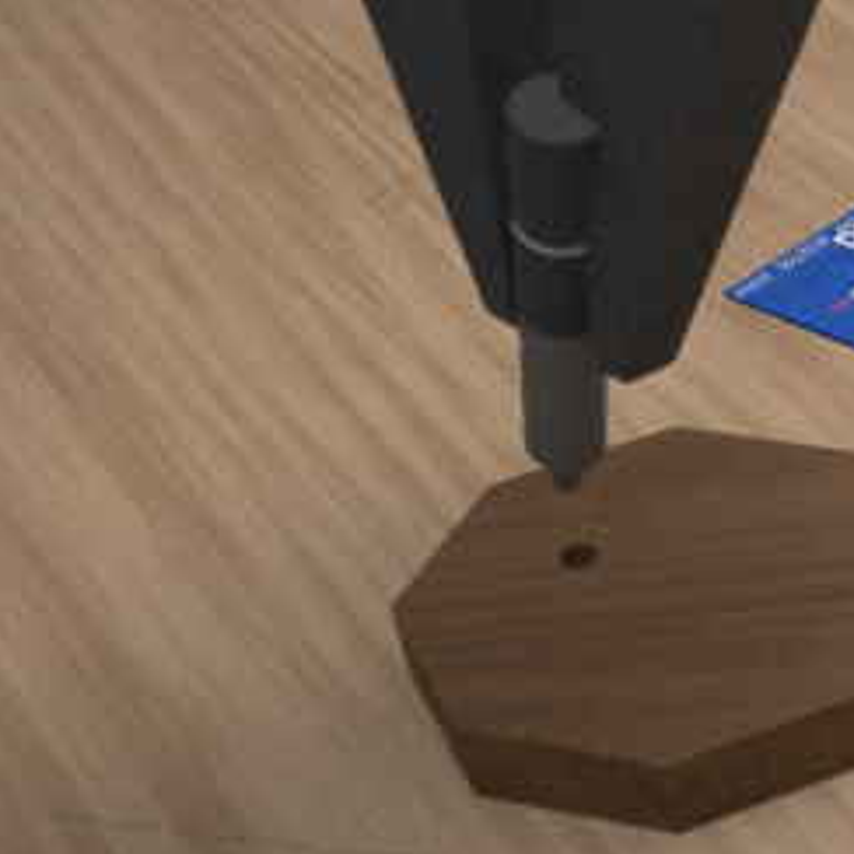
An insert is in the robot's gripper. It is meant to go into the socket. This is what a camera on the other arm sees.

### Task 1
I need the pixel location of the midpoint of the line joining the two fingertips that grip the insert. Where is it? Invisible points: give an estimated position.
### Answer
[580, 343]
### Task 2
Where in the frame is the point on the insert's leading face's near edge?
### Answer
[569, 492]
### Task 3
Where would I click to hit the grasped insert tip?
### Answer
[566, 477]
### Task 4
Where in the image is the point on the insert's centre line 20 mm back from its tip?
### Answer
[563, 346]
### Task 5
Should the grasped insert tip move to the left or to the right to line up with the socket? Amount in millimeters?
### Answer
1 mm left
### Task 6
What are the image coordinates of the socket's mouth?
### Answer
[577, 555]
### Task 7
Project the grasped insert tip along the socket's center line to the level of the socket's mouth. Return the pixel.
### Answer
[581, 548]
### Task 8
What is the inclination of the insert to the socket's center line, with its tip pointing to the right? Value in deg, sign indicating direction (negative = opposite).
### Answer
-7
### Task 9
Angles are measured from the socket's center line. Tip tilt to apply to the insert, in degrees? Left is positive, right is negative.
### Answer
-7°
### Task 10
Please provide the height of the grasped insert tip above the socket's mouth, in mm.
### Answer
9
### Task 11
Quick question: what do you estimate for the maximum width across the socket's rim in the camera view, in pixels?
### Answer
40
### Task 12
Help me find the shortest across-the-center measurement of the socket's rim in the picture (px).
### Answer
23
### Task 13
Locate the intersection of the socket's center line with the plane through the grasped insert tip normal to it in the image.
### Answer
[562, 483]
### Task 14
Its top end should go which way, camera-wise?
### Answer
Away from the camera.
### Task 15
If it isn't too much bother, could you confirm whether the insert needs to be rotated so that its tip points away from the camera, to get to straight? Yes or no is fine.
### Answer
No
